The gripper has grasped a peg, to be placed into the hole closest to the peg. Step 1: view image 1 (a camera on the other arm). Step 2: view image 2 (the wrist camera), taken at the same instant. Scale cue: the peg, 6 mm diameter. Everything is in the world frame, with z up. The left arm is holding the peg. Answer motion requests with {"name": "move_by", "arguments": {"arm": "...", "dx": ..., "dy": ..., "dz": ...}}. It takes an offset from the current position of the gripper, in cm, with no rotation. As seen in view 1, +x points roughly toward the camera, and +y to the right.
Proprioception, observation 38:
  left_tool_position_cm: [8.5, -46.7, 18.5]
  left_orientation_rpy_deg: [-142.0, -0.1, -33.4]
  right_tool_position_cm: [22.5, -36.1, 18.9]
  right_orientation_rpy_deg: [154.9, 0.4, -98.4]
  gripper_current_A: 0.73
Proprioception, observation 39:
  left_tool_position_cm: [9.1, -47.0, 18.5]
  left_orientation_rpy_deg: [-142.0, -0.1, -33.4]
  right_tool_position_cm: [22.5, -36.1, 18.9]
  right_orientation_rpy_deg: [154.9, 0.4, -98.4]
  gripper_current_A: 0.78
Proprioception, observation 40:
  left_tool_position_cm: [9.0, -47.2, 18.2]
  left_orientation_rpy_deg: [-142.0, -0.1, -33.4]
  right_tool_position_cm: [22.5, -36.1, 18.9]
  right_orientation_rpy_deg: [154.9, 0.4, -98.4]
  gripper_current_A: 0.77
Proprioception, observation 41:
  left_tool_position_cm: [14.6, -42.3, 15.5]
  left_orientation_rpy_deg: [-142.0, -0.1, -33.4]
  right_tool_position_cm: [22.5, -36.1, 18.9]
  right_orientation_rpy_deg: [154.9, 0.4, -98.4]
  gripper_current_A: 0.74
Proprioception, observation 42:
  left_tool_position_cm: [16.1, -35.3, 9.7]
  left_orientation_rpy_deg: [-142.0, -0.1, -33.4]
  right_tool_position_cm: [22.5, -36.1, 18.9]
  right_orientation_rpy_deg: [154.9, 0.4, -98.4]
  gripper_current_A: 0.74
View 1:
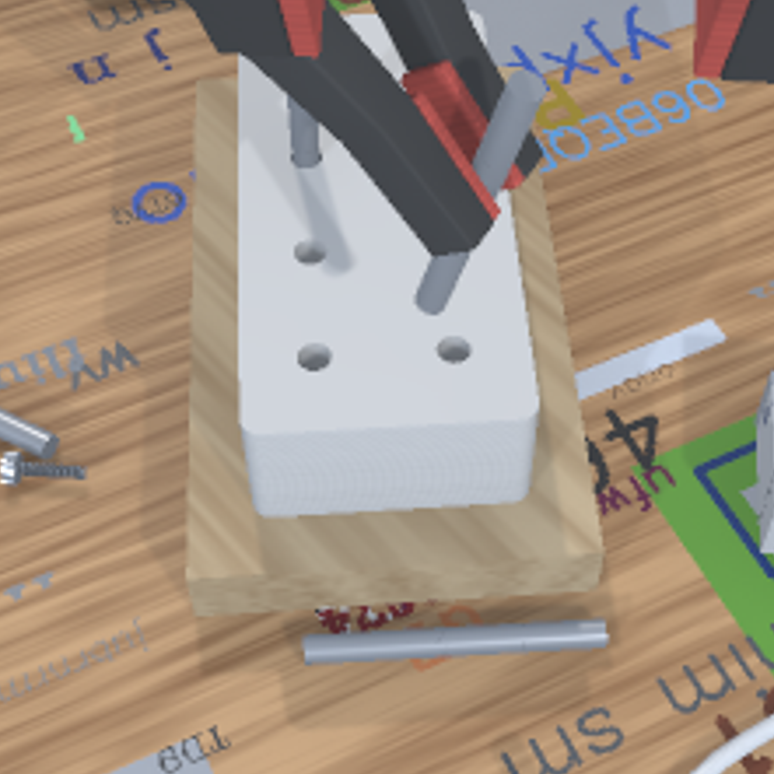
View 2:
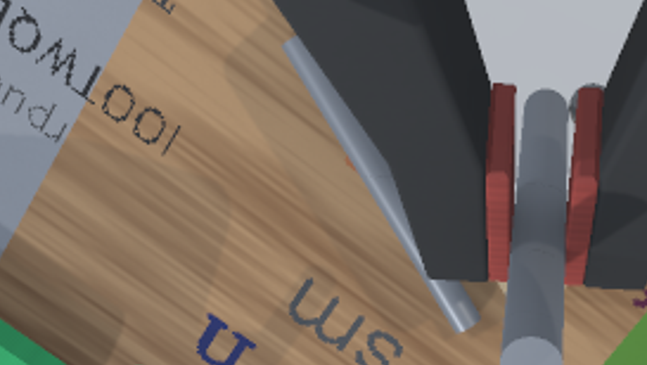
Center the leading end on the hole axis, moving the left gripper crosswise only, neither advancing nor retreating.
{"name": "move_by", "arguments": {"arm": "left", "dx": -0.5, "dy": 0.5, "dz": 0.0}}

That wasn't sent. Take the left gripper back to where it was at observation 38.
{"name": "move_by", "arguments": {"arm": "left", "dx": -7.6, "dy": -11.4, "dz": 8.8}}

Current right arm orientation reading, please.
[154.9, 0.4, -98.4]

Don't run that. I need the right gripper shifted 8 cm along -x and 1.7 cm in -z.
{"name": "move_by", "arguments": {"arm": "right", "dx": -8.0, "dy": 0.0, "dz": -1.7}}
